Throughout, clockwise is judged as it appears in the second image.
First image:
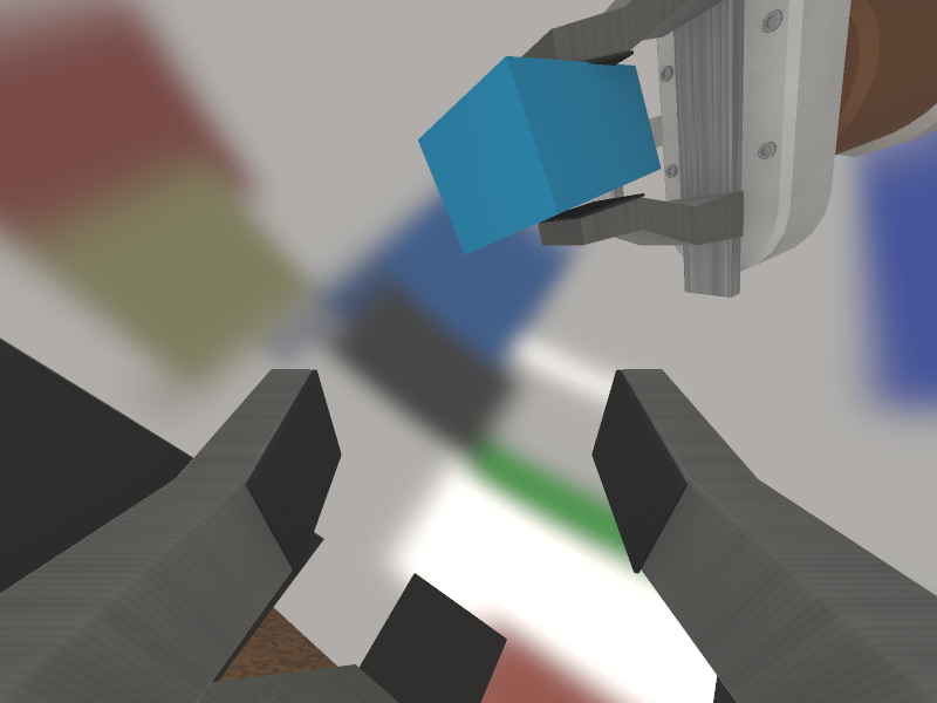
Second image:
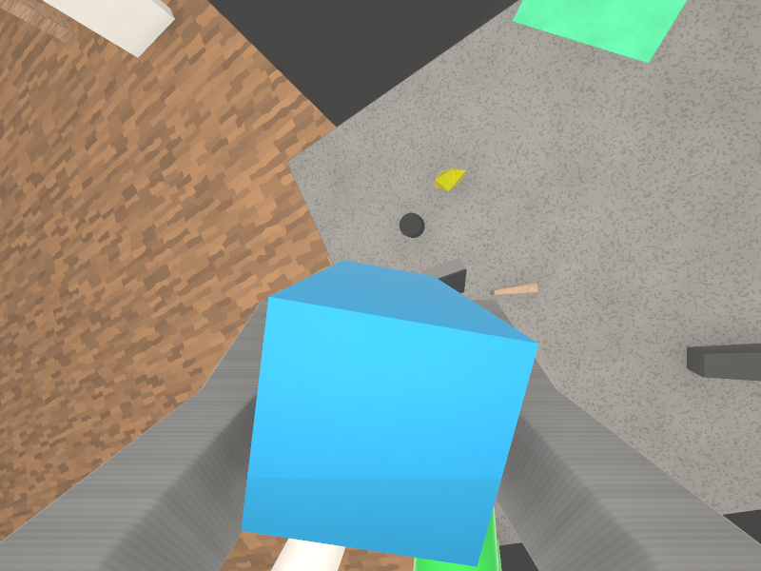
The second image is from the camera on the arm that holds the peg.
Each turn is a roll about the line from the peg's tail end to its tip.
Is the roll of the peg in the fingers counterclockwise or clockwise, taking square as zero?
Clockwise

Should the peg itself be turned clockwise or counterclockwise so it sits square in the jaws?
Counterclockwise
